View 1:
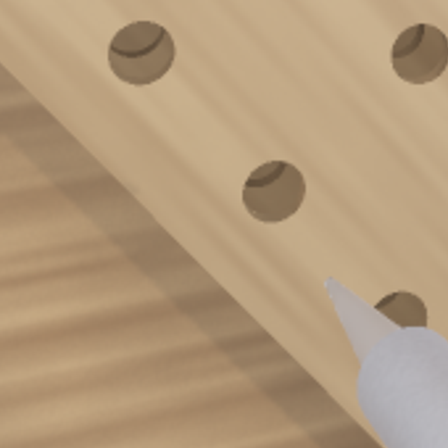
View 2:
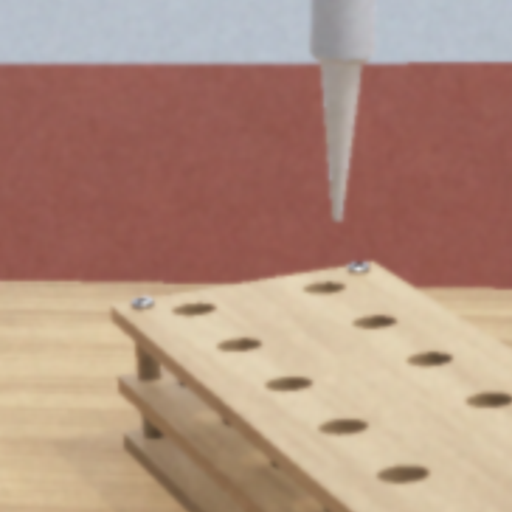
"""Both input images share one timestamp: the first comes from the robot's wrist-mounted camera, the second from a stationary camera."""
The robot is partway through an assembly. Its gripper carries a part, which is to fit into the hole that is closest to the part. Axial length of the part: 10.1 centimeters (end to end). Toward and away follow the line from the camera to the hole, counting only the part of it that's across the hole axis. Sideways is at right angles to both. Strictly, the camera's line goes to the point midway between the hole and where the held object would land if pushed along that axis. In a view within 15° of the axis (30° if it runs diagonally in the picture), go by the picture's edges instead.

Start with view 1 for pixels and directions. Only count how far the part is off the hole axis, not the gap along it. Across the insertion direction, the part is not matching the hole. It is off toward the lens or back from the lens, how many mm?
Toward the lens, 1.0 mm.

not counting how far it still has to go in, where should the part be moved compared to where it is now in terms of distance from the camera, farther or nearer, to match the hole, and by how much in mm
farther, 1.0 mm

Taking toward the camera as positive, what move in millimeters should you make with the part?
-1.0 mm

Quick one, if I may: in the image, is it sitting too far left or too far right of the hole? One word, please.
right

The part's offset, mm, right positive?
1.4 mm

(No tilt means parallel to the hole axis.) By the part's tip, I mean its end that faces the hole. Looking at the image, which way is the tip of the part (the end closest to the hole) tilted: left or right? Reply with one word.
left
